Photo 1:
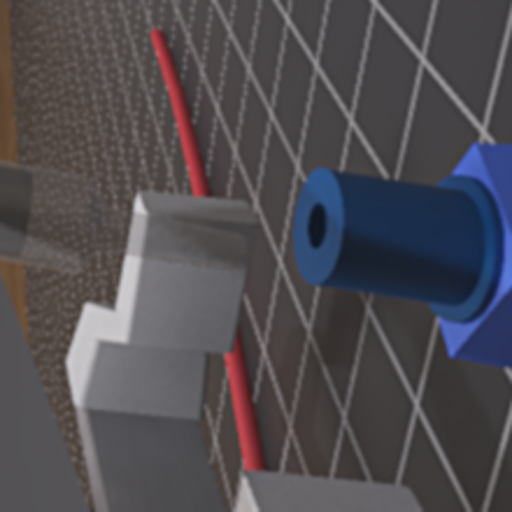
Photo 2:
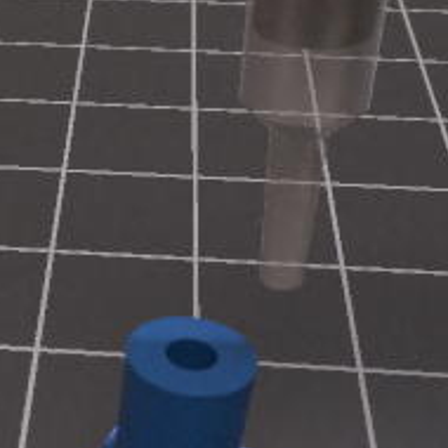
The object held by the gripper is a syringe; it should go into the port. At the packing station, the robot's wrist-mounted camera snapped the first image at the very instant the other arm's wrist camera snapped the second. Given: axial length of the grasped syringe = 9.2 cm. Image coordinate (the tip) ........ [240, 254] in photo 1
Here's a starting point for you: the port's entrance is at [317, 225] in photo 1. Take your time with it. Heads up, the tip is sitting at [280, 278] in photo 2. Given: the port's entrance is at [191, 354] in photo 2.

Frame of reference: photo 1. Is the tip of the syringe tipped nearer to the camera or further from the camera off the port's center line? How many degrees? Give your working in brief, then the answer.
Tip at [240, 254]
20 mm back along its center line: [81, 224]
If it were straight, that would be at [82, 229]
The difference has a component of 2.8 px further from the camera
At about 1.82 px/mm, that's 2.8 / 1.82 = 1.5 mm
Its rear end leans asin(1.5 / 20) = 4° that way, so its tip points nearer to the camera
Answer: Nearer, 4 deg
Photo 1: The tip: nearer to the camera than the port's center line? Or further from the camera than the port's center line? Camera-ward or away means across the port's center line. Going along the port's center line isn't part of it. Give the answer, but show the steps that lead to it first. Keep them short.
Photo 1: tip at [240, 254], port at [317, 225]
Photo 2: tip at [280, 278], port at [191, 354]
Let g be the gap along the axis, d the offset away from photo 1's camera, and s the offset downward in photo 1
s ≈ 5.0 mm
In photo 1 it looks 8.5 mm out along the axis: 0.92 g + 0.39 d - 0.01 s = 8.5
In photo 2 it looks 7.9 mm across the axis (right is positive): -0.79 d + 0.61 s = 7.9
Solving: g = 11.9 mm, d = -6.1 mm
Answer: Nearer
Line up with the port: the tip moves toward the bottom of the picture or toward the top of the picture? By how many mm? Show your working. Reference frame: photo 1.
Tip at [240, 254], port at [317, 225]
Gap along the axis ≈ 11.9 mm
Pushed straight in, it lands at [334, 268]
Its miss has a component of 39.9 px toward the bottom of the picture
Scale that way ≈ 8.0 px/mm
Offset = 39.9 / 8.0 = 5.0 mm
Answer: Up, 5.0 mm
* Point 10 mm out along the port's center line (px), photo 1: [242, 213]
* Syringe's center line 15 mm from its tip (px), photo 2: [297, 149]
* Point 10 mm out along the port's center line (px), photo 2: [204, 280]
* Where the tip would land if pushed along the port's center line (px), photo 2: [261, 366]
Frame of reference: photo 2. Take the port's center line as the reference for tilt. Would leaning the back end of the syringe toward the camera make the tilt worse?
Yes
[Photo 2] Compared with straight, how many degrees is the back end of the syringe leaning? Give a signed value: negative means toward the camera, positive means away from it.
-2°
